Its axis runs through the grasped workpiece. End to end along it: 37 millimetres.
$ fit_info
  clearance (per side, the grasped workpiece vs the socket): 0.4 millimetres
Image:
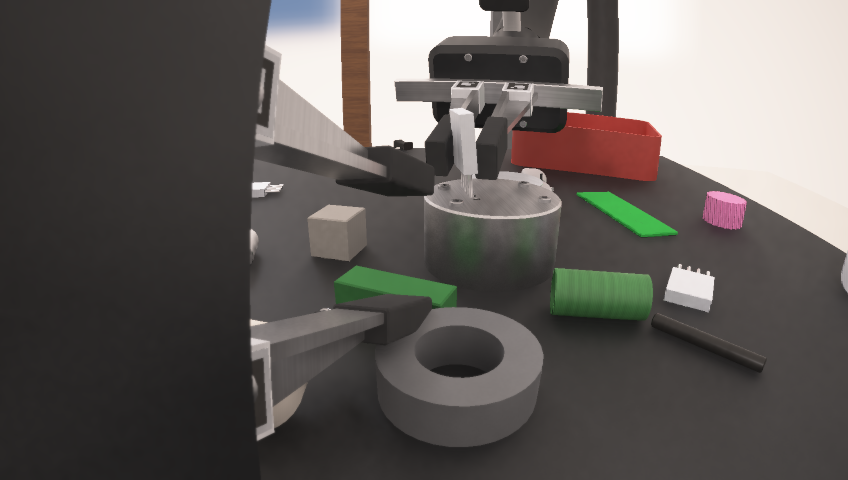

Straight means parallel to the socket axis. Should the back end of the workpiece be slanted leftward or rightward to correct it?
It should be slanted rightward.
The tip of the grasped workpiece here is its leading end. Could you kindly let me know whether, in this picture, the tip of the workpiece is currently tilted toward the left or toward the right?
The tip is tilted toward the right.
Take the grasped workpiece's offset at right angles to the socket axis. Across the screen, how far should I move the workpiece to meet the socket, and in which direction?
2.1 mm to the right
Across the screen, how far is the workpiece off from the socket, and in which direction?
2.1 mm to the left
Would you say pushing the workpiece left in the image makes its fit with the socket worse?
Yes
